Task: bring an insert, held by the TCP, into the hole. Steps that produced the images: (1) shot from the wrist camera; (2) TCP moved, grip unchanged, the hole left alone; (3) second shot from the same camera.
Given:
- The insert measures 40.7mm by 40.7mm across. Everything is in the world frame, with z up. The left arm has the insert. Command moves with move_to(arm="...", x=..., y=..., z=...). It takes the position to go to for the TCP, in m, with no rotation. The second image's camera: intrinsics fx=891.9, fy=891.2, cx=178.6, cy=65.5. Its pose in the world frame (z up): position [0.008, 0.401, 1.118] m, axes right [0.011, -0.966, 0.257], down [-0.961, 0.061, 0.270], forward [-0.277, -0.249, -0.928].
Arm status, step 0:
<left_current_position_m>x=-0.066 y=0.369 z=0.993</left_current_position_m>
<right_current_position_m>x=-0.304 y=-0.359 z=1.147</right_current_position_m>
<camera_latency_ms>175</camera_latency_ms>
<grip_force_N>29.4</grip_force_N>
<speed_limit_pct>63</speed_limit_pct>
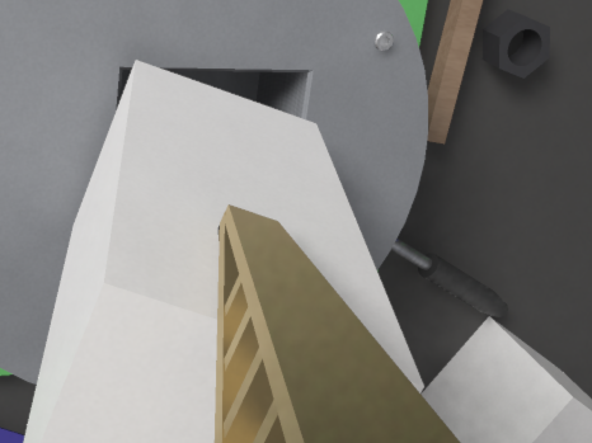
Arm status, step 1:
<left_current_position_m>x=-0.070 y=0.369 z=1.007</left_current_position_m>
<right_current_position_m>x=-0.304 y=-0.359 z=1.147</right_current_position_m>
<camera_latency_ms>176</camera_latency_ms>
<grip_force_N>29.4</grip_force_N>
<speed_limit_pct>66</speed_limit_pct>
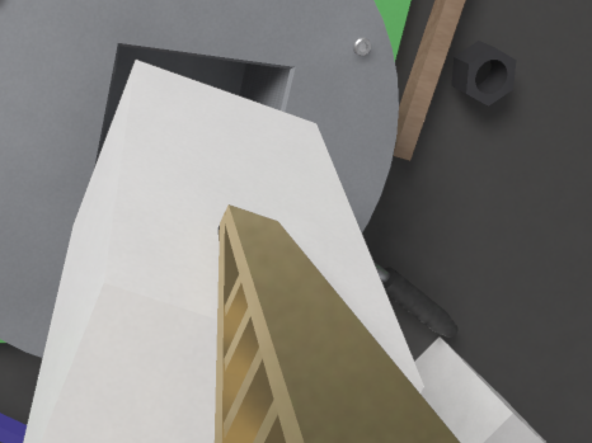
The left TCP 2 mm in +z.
move_to(arm="left", x=-0.070, y=0.369, z=1.009)
